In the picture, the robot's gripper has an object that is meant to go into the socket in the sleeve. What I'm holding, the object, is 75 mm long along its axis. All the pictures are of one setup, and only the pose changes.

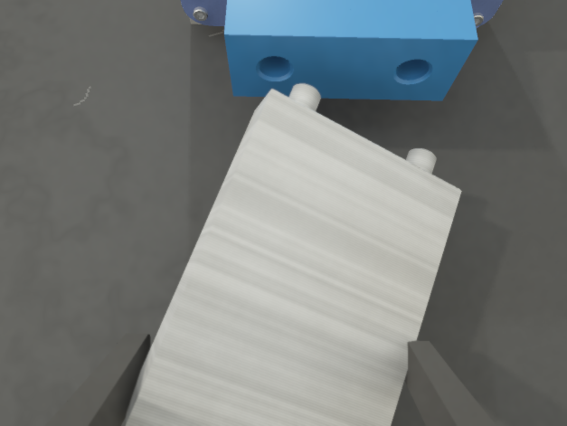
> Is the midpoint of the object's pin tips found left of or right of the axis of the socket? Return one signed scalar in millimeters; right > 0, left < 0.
4.9
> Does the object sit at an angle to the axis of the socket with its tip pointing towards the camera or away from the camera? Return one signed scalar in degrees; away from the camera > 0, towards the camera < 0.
-4
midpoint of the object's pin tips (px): [367, 123]
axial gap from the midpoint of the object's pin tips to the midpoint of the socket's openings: 11.4 mm

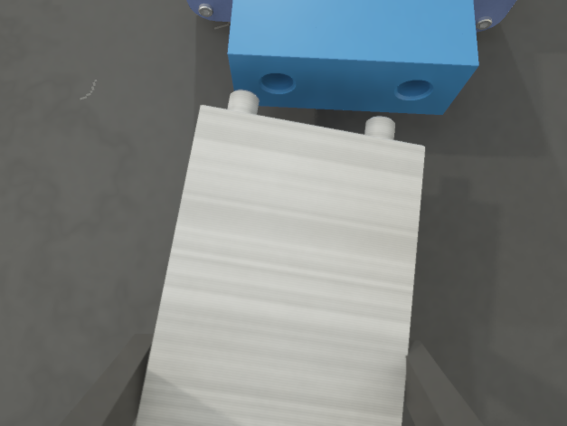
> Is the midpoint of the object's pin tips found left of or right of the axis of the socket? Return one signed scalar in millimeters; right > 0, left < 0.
-7.3
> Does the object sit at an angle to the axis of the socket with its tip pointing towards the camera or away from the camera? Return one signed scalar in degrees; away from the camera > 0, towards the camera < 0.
-4
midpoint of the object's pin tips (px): [313, 108]
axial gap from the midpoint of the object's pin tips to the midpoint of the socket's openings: 6.4 mm

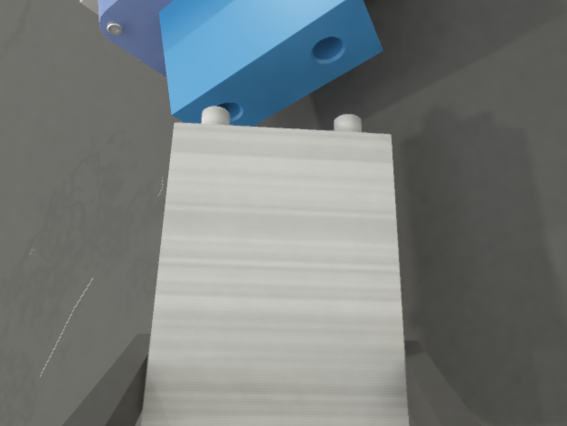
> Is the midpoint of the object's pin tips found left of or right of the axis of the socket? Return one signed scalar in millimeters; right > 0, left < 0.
-0.1
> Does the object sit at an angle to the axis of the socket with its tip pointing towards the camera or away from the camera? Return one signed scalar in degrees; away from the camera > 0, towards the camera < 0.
-4
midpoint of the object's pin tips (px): [282, 115]
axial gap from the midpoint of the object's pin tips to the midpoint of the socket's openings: 12.2 mm

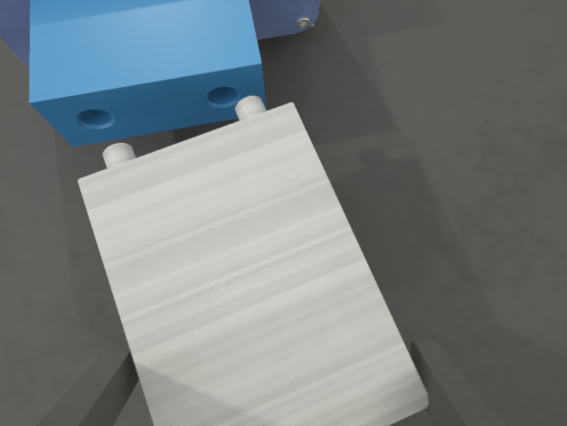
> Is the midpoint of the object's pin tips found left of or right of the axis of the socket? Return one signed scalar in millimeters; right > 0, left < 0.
5.2
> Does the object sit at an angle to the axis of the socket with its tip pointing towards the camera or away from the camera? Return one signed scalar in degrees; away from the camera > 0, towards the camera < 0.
-3
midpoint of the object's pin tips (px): [183, 125]
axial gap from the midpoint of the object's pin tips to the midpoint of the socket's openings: 9.2 mm

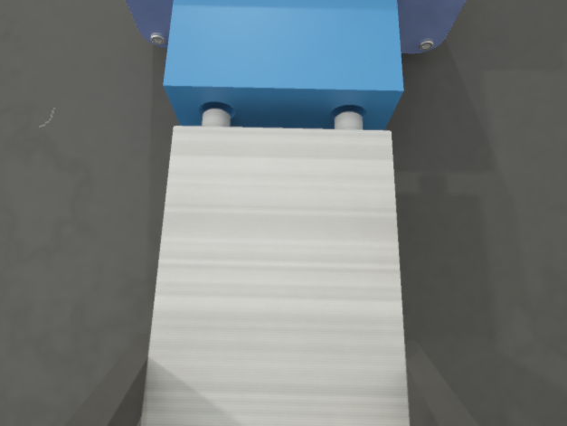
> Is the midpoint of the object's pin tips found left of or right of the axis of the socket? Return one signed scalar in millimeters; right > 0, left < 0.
0.0
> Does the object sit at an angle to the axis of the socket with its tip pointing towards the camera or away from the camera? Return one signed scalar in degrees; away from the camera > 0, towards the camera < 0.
0
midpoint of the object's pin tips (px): [282, 115]
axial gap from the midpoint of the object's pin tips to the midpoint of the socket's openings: 0.8 mm

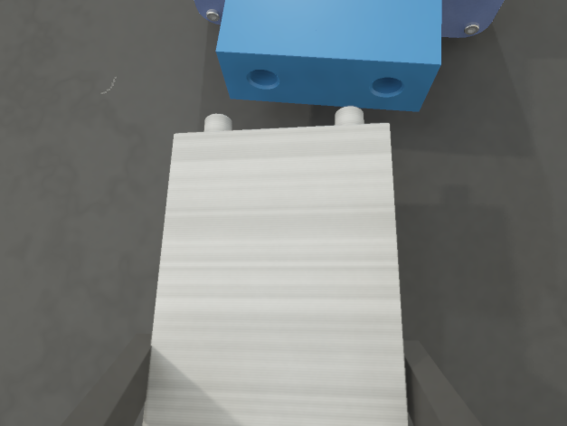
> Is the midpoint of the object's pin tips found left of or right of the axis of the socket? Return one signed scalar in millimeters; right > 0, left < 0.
-9.6
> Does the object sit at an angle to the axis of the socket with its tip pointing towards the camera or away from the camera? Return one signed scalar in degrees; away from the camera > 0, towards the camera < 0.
1
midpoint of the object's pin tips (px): [282, 115]
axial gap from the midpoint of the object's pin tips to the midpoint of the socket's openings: 12.9 mm

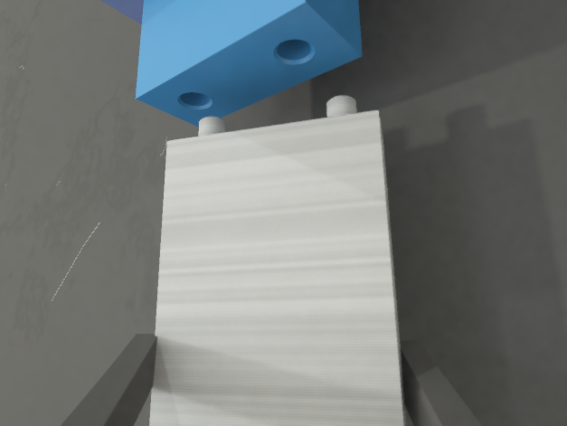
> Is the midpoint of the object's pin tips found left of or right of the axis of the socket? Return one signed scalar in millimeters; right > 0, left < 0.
8.3
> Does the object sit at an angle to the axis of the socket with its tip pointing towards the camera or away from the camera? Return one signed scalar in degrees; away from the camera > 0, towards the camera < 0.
0
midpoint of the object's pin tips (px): [274, 111]
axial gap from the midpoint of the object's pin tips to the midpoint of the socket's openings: 7.1 mm

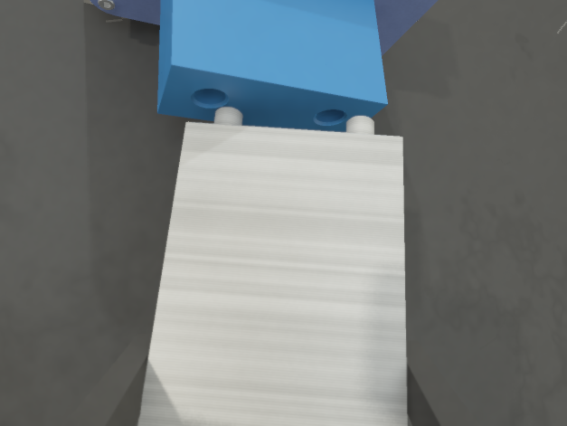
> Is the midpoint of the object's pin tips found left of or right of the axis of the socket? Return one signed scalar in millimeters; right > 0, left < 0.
5.2
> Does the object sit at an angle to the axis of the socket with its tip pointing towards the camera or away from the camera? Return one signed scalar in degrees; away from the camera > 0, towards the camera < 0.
2
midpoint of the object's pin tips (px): [294, 117]
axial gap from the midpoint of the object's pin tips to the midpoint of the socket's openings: 3.1 mm
